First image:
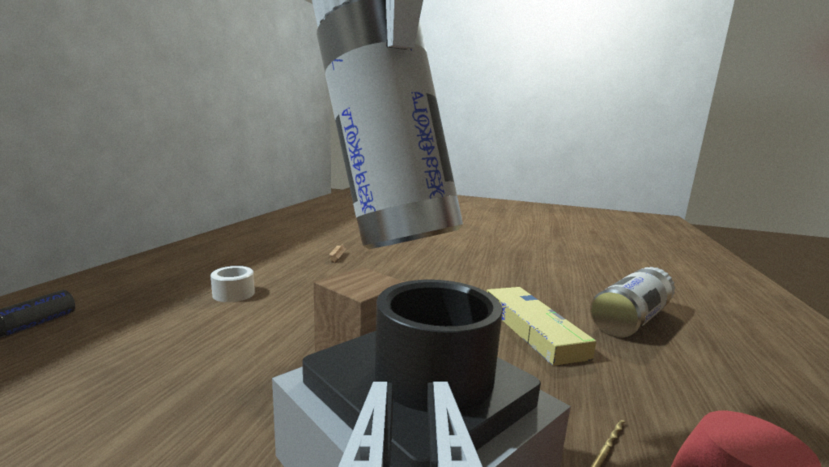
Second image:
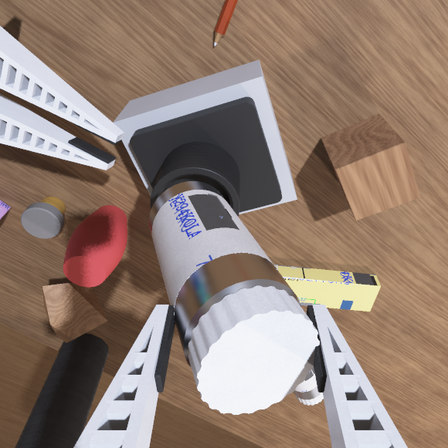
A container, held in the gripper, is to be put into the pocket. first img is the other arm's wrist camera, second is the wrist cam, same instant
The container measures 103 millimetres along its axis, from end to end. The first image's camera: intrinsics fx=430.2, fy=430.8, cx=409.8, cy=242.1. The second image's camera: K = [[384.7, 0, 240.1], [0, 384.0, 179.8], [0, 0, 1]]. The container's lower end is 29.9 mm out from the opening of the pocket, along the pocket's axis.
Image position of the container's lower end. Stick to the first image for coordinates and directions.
(413, 239)
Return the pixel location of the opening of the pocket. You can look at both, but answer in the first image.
(439, 301)
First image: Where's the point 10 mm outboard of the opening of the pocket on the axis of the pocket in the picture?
(440, 280)
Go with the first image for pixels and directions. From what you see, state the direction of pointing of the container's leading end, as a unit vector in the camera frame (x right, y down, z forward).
[0.21, 0.98, 0.02]
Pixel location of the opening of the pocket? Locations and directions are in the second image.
(195, 207)
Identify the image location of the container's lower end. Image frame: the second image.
(188, 216)
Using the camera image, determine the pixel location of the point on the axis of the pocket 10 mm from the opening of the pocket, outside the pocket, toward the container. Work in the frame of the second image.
(193, 216)
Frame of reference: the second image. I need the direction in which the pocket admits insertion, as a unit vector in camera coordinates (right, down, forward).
[0.00, -0.50, 0.86]
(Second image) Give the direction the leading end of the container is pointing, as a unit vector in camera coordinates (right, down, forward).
[-0.33, -0.36, 0.87]
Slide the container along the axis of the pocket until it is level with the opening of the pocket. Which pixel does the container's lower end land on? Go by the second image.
(194, 187)
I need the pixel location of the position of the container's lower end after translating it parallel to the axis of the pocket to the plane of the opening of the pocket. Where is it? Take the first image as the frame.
(410, 305)
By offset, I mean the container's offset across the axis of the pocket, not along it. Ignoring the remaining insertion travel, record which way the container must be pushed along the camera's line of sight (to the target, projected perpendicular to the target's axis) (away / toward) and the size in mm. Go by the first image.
Away, 6 mm
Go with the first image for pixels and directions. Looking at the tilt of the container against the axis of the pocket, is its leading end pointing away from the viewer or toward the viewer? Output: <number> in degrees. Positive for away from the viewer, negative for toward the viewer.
-14
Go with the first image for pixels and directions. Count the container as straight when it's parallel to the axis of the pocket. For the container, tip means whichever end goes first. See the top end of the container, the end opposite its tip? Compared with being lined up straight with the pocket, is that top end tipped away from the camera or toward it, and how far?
Away from the camera, 14 degrees.
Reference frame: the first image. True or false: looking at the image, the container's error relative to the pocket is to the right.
False
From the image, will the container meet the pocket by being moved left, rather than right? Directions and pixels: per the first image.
No
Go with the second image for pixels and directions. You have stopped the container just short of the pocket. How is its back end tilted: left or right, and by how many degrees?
Right, 17°
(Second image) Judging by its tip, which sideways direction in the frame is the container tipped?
Left
